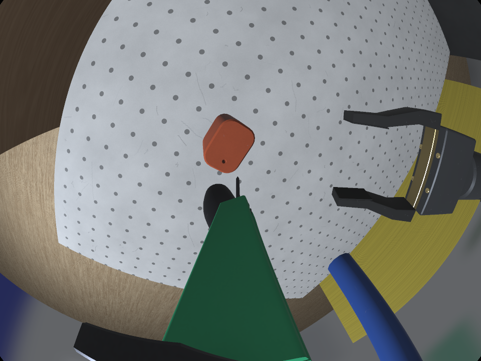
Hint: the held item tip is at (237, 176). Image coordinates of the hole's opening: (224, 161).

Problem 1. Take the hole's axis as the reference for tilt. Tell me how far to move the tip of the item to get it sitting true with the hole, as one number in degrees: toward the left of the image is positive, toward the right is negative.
11°
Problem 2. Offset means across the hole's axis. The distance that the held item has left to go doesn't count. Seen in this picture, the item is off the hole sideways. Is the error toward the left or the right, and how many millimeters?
Toward the right, 5 mm
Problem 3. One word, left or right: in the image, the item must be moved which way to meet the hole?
left
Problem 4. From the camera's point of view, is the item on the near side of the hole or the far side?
The far side.
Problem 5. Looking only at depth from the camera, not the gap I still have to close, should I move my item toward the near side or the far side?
Toward the near side.
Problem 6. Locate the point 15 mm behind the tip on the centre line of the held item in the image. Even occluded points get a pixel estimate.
(237, 186)
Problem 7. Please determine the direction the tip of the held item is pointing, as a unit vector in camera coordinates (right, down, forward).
[-0.02, -0.48, 0.88]
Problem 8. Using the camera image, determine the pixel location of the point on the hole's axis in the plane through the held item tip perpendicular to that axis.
(226, 166)
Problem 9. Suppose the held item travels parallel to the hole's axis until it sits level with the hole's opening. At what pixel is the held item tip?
(234, 170)
